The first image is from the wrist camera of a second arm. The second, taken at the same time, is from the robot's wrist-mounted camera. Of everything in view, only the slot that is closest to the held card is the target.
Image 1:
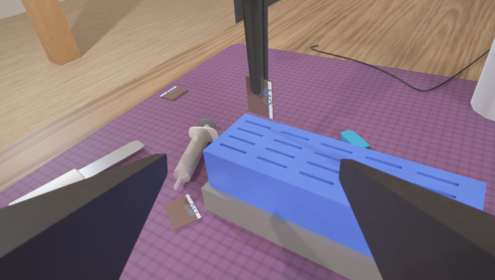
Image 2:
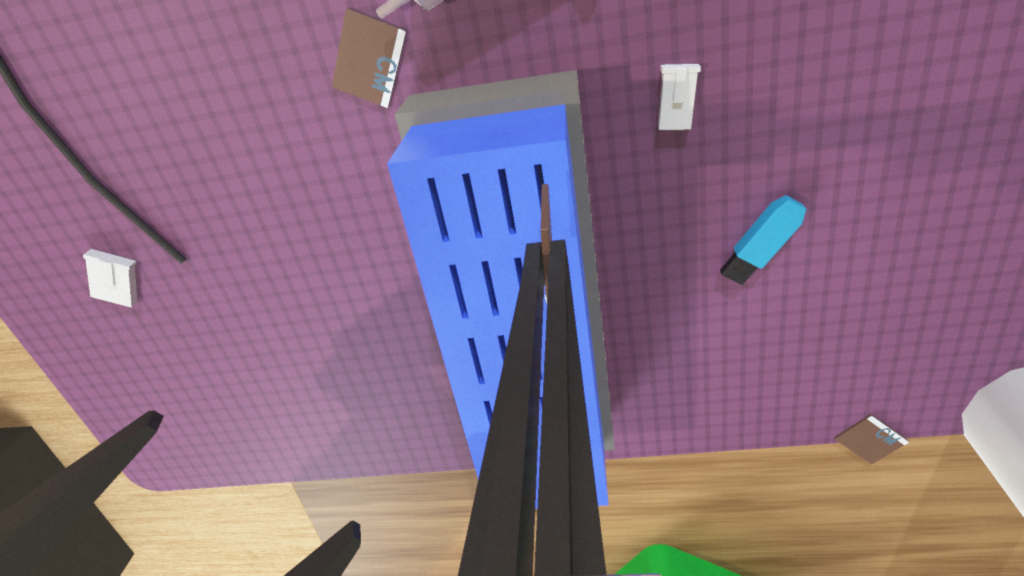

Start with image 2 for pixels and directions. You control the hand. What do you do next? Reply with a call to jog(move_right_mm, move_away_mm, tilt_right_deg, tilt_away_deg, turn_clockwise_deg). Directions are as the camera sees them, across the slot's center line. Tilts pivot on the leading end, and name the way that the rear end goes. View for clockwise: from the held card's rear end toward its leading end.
jog(-2.0, -2.5, -1, 1, -4)
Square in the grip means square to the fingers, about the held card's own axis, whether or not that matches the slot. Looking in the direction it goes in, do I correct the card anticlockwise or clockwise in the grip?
anticlockwise
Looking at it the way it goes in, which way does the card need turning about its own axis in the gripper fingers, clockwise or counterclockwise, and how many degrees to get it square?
4° counterclockwise
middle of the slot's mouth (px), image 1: [257, 124]
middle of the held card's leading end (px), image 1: [261, 114]
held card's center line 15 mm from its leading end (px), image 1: [260, 98]
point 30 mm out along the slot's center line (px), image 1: [255, 92]
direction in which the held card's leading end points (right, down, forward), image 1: [0.08, 0.80, 0.59]
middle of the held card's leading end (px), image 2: [547, 218]
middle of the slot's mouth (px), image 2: [542, 198]
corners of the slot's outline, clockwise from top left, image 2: [533, 164], [541, 163], [551, 230], [543, 231]
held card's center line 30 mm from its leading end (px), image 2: [547, 264]
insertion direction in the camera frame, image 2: [0.07, -0.55, 0.83]
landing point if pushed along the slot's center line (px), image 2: [548, 205]
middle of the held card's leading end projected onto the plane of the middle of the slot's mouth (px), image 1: [261, 124]
